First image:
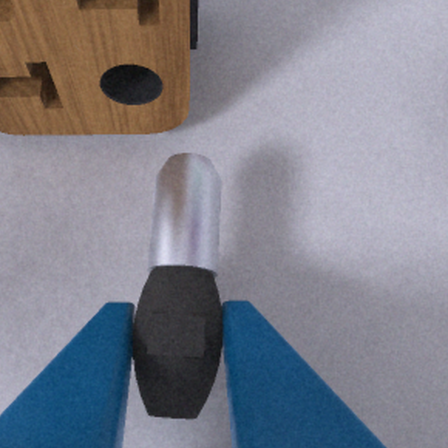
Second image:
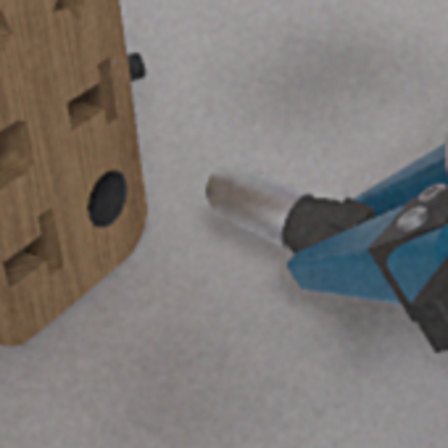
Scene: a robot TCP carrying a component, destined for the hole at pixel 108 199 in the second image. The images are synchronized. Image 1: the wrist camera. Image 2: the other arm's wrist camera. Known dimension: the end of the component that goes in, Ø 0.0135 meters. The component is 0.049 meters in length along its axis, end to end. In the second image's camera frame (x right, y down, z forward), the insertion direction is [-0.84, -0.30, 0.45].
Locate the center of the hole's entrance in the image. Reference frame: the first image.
(131, 85)
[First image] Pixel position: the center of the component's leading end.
(189, 163)
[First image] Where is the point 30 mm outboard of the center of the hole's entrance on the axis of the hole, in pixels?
(127, 203)
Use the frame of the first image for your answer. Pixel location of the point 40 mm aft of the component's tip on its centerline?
(175, 364)
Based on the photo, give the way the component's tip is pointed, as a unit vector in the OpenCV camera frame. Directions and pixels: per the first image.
[0.07, -0.95, 0.30]
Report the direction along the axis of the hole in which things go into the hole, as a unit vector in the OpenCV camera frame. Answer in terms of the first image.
[-0.01, -0.93, 0.38]
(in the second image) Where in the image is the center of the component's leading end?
(218, 183)
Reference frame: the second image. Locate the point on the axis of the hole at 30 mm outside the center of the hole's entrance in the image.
(211, 235)
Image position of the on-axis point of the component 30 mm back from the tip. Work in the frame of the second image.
(324, 233)
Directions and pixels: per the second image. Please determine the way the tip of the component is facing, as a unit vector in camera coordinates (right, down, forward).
[-0.80, -0.41, 0.44]
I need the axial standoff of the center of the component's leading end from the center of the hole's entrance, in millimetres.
23.1 mm
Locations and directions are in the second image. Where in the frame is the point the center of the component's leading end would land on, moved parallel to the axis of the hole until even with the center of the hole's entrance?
(140, 158)
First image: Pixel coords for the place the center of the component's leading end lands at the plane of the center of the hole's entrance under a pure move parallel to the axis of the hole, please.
(188, 72)
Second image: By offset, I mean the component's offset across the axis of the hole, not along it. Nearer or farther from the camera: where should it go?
nearer
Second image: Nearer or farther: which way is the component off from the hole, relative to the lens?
Farther
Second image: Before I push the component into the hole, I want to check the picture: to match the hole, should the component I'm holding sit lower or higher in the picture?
lower
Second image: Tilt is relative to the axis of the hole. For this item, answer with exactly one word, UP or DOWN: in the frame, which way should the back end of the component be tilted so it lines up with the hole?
UP
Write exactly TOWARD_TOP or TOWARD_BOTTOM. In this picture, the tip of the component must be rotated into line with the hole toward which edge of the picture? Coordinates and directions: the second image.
TOWARD_BOTTOM
